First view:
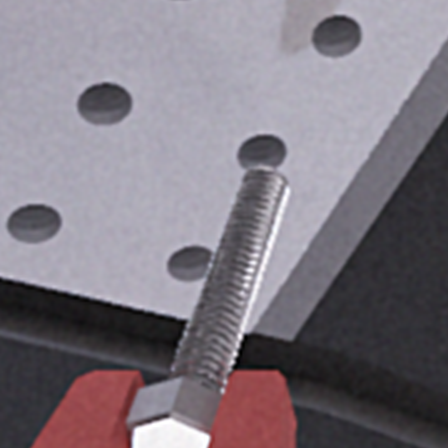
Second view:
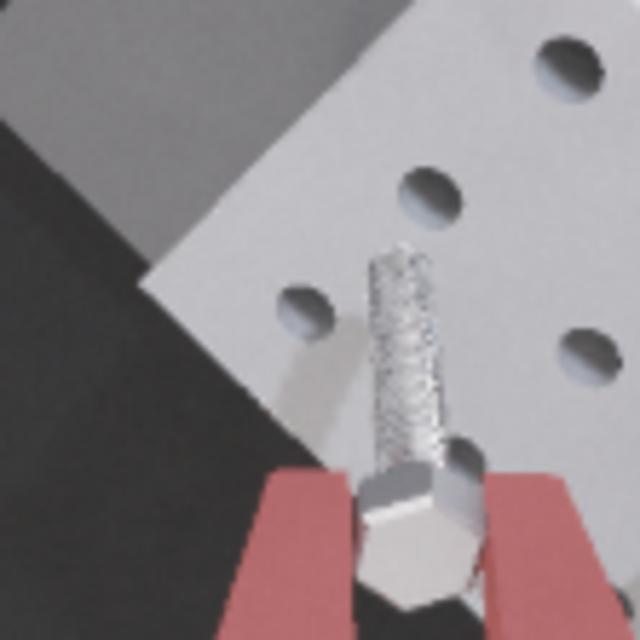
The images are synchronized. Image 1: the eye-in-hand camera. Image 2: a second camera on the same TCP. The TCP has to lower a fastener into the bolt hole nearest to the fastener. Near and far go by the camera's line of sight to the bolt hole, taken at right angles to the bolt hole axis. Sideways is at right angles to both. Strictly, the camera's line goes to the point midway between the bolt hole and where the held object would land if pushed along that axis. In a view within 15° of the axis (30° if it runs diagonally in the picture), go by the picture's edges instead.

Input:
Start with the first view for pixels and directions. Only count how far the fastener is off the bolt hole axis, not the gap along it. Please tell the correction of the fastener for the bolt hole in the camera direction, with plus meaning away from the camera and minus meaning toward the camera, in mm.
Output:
+2.3 mm
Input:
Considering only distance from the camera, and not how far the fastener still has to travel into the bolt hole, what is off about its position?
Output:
It is too close to the camera
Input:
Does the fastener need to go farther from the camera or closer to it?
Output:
Farther from the camera, by 2.3 mm.
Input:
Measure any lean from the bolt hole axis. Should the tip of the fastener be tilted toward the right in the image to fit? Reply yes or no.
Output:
no
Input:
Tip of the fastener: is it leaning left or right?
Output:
Right.
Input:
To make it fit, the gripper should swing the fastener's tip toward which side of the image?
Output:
Left
